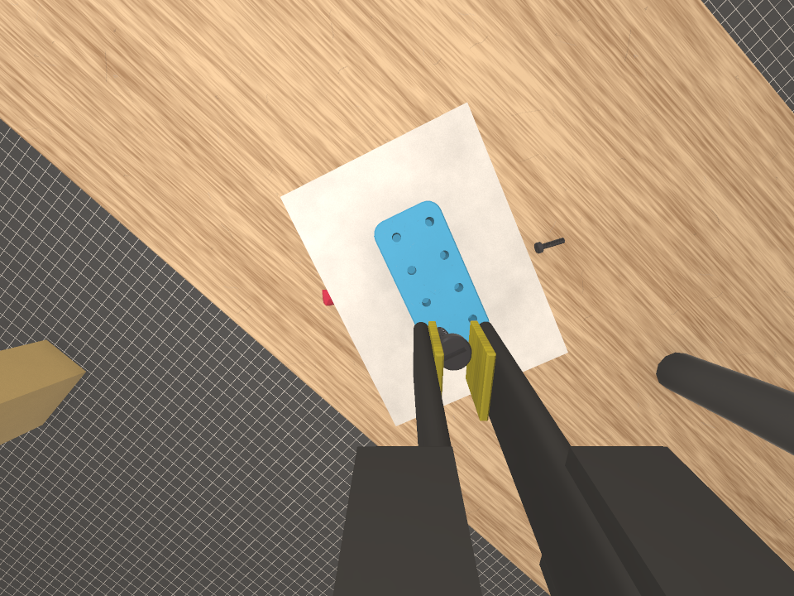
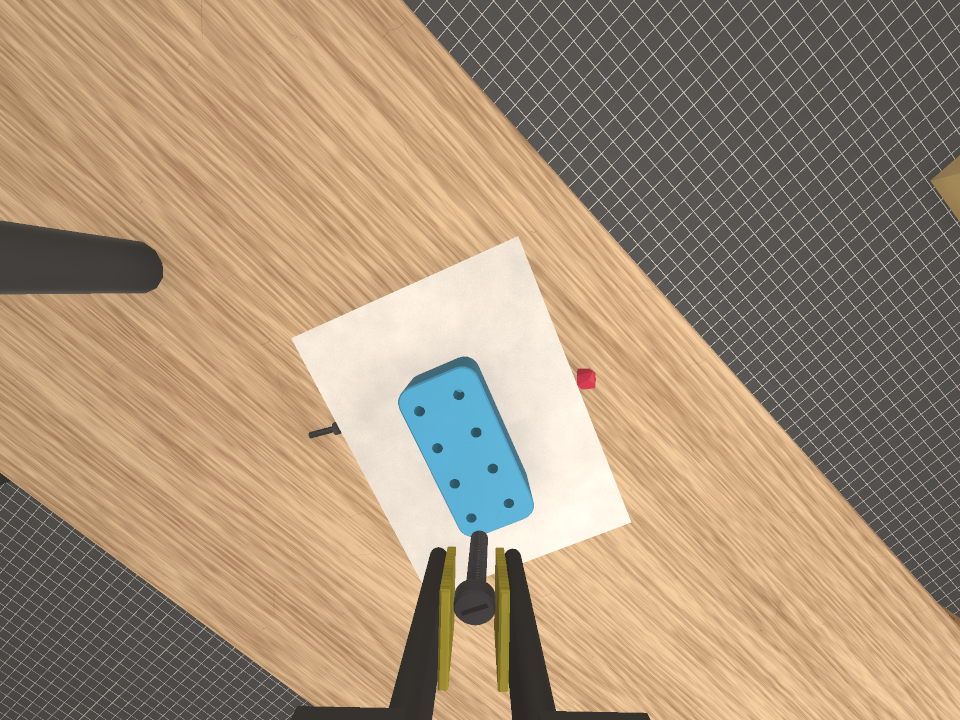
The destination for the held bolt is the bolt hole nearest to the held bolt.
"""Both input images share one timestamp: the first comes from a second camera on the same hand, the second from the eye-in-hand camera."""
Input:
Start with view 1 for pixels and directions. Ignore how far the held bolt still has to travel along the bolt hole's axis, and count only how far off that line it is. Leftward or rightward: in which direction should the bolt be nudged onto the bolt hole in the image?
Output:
Rightward

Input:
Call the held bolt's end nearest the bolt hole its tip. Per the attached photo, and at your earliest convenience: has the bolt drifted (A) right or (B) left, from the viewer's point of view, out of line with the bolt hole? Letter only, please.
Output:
B

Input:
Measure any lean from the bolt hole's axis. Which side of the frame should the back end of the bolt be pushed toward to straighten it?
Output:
Left

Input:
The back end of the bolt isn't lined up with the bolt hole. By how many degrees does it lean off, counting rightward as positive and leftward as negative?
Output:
+3°

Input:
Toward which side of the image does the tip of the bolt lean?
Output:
Left

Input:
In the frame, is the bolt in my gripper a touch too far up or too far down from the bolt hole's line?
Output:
up
